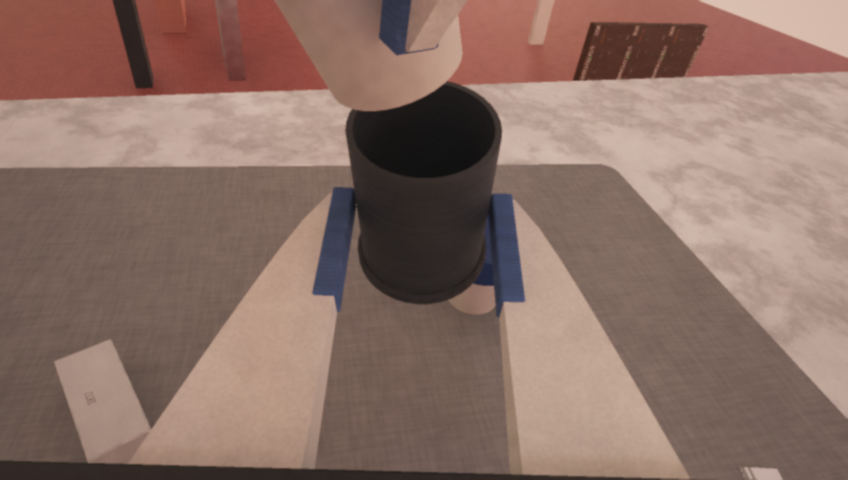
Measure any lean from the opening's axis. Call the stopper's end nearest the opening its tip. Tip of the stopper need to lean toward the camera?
No

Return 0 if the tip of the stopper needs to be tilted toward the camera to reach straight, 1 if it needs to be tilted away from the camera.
1

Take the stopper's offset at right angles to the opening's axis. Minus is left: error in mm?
-5.7 mm

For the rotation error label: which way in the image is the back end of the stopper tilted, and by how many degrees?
Left, 16°

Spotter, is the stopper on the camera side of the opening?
No

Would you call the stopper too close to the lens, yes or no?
No

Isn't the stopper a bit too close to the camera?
No
